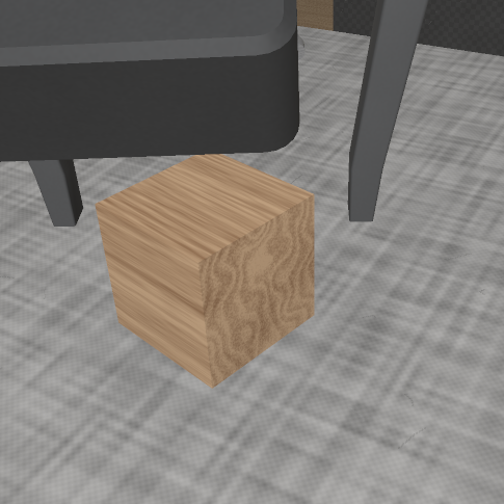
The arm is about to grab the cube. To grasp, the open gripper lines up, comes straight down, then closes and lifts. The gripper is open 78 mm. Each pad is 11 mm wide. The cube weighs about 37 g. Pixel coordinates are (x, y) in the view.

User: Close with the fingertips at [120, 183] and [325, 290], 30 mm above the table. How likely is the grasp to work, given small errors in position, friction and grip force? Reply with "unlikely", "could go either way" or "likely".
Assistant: likely
